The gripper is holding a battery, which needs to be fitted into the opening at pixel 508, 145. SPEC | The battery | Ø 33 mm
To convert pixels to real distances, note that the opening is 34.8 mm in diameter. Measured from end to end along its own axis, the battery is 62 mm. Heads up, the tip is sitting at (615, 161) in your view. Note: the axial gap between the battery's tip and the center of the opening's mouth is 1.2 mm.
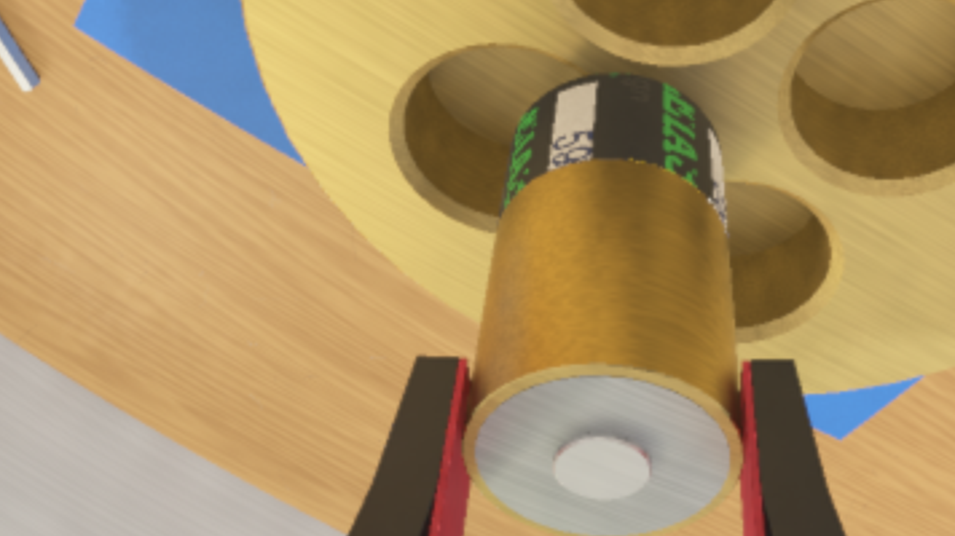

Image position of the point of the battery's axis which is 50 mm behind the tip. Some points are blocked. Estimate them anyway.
(605, 395)

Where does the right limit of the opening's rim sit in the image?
(618, 163)

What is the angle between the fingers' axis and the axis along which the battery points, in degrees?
0.0°

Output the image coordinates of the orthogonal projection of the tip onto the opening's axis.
(507, 150)

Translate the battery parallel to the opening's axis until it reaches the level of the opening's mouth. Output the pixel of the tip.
(616, 156)

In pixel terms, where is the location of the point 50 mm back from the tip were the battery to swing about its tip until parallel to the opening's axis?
(591, 410)

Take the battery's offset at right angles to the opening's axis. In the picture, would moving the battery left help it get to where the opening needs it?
Yes

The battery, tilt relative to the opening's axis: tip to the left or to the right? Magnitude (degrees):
left, 1.5°

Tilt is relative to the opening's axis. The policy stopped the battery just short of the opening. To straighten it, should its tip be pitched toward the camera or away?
Its tip should be pitched toward the camera.
